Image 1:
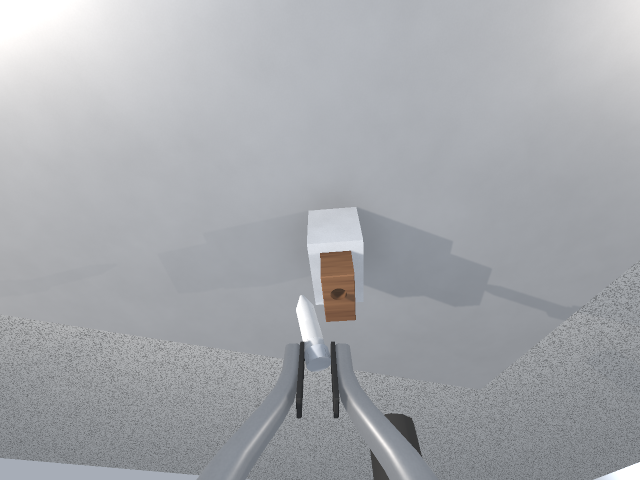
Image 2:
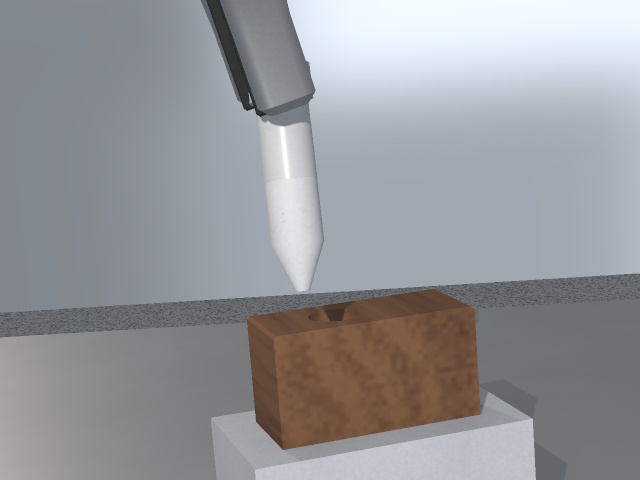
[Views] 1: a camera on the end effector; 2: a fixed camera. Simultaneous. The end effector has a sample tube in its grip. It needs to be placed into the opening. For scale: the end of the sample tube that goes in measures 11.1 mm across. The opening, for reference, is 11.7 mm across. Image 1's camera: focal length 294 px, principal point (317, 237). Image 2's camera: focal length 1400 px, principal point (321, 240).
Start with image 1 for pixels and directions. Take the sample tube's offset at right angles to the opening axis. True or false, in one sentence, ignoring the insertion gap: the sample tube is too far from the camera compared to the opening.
False, it is not too far from the camera.

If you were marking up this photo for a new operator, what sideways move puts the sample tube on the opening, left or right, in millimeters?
Right, 24.6 mm

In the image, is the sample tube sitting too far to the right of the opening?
No

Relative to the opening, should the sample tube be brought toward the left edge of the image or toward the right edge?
It should be brought toward the right edge.

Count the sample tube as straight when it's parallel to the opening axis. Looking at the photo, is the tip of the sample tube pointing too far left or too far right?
It's pointing too far left.

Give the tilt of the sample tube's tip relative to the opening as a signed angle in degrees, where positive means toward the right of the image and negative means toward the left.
-13°

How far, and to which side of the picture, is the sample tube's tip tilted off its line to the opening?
13° to the left
